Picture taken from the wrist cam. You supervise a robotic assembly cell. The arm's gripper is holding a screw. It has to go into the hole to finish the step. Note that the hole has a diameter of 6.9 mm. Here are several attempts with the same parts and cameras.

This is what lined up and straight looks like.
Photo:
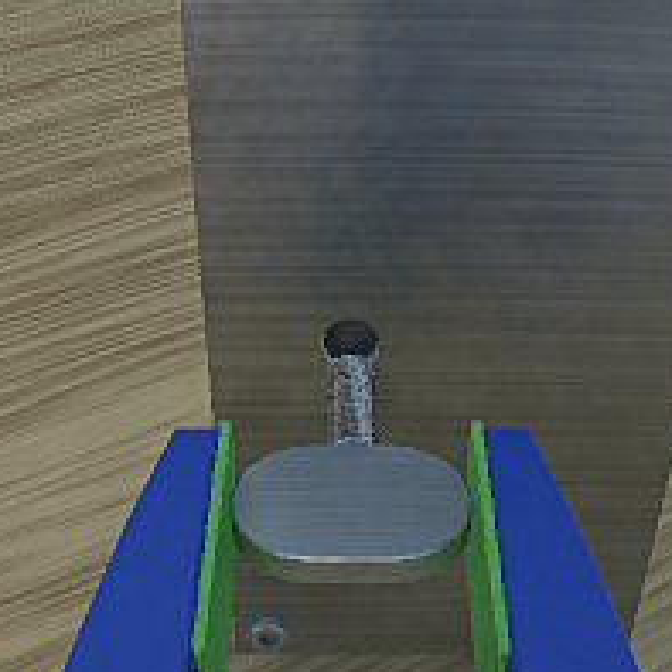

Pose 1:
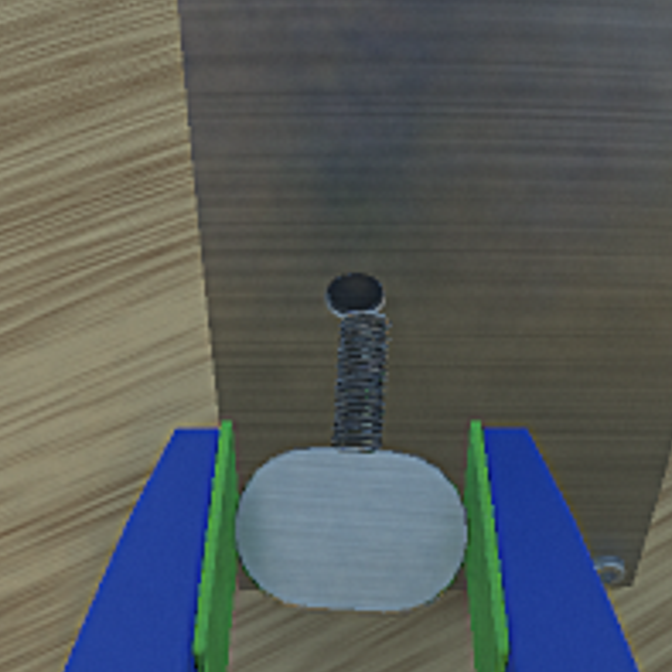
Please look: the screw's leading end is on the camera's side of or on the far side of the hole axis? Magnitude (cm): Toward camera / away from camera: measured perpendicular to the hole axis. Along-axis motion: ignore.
0.4 cm to the camera's side
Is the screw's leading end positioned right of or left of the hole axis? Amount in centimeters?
0.1 cm right
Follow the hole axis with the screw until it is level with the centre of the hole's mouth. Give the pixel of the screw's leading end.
(364,270)

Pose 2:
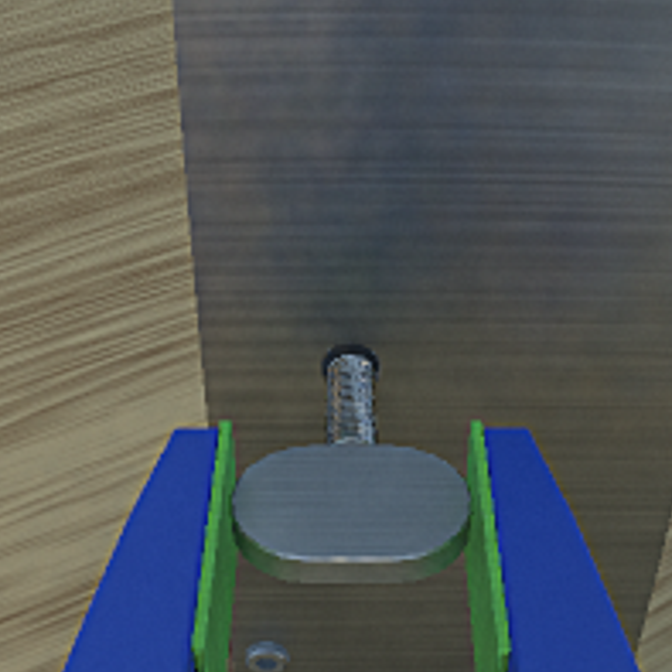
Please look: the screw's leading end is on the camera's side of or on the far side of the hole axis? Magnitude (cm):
0.0 cm
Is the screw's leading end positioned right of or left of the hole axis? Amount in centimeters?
0.0 cm
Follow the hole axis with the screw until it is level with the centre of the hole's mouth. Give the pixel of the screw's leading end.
(351,367)

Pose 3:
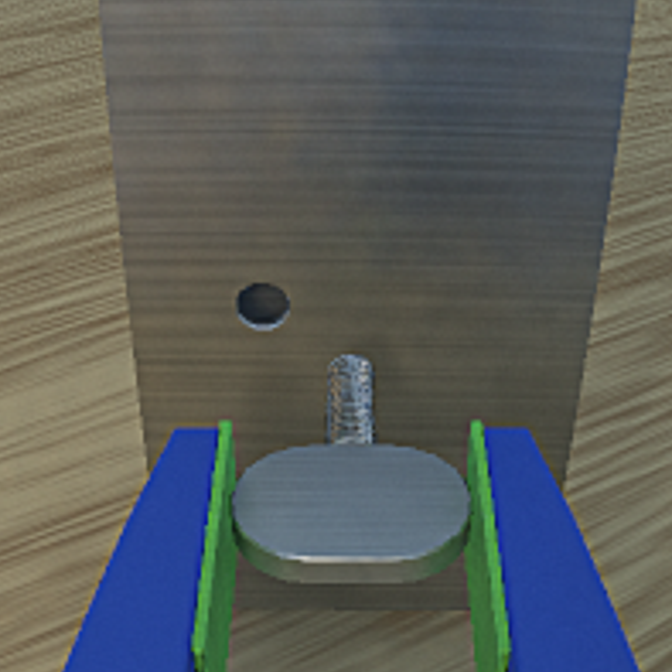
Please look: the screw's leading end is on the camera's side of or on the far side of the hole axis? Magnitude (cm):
0.2 cm to the camera's side
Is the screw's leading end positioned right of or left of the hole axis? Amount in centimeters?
1.2 cm right
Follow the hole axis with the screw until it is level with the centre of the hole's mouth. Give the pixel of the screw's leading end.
(351,297)

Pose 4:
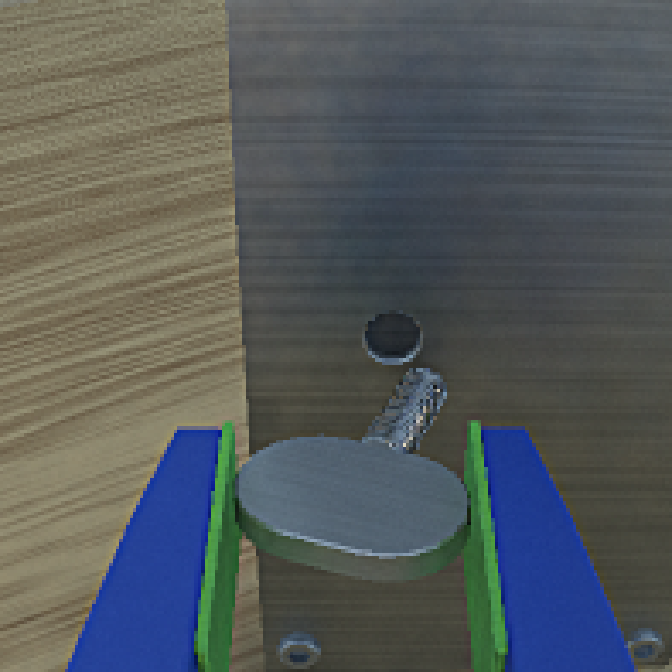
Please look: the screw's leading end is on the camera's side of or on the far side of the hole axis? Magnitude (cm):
0.5 cm to the far side
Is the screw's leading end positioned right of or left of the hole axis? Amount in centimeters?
0.4 cm right
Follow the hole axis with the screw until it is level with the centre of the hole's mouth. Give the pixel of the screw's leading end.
(423,372)

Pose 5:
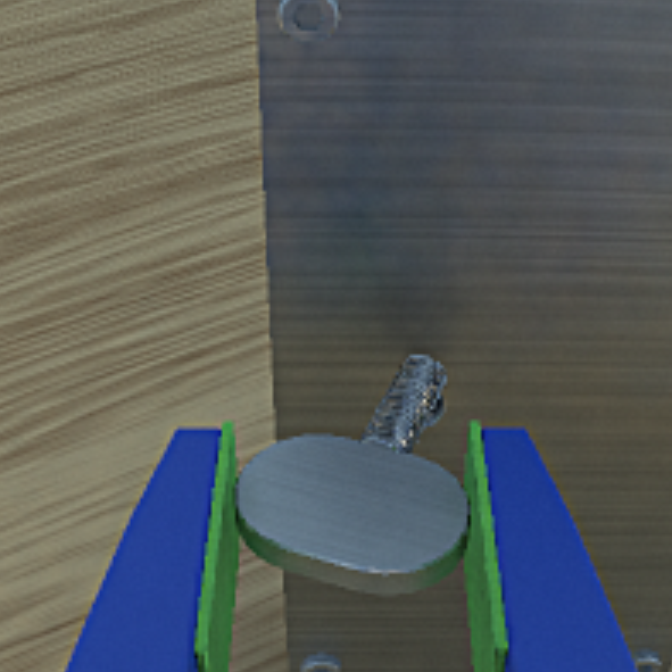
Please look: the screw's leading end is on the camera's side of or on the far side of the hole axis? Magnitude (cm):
0.9 cm to the camera's side
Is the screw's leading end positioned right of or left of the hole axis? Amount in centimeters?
0.1 cm right
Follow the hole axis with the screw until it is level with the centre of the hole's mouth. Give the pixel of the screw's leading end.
(422,351)

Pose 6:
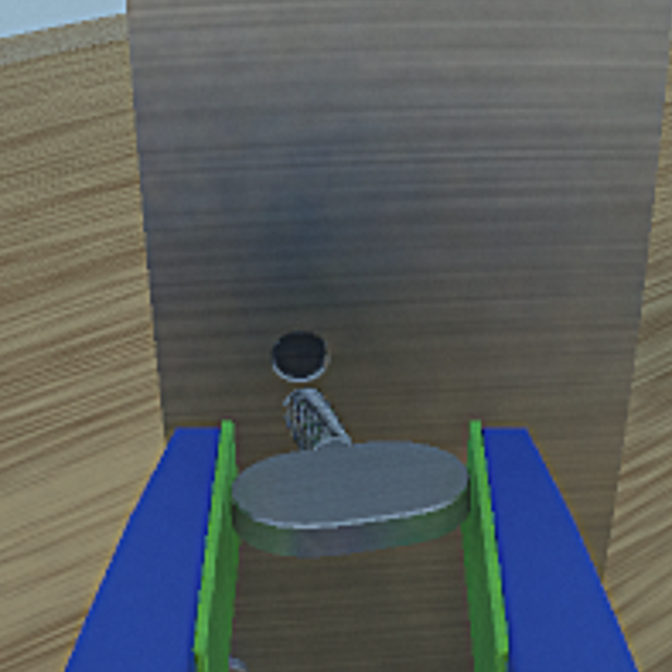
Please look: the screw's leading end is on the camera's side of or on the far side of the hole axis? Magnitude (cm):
0.3 cm to the far side
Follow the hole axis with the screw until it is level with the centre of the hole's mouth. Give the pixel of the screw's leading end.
(301,378)
